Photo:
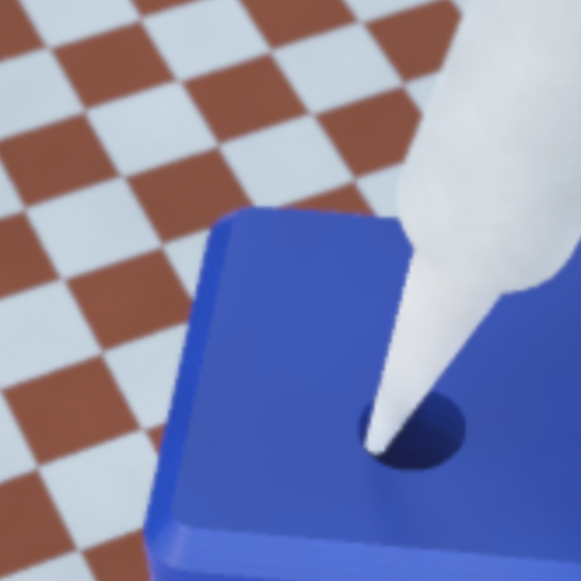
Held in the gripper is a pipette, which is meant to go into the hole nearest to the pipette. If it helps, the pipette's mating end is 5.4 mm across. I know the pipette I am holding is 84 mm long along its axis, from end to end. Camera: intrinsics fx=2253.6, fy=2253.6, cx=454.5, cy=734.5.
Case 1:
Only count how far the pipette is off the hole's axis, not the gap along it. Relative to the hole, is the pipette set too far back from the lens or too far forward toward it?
Too far forward toward the lens, 2.0 mm.
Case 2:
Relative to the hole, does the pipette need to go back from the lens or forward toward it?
Back from the lens, 2.0 mm.
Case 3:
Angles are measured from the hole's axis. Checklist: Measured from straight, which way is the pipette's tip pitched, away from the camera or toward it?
The tip is pitched 14° away from the camera.
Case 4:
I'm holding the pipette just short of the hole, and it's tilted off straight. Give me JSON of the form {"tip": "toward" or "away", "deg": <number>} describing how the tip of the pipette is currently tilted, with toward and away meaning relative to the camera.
{"tip": "away", "deg": 14}
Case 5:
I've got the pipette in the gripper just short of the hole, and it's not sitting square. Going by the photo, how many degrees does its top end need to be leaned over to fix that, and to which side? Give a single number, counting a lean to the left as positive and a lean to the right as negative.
13°
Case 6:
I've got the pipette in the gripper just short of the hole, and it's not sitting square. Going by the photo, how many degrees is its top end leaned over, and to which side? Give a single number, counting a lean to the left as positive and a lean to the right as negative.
-13°
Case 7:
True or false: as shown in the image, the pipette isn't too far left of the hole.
False
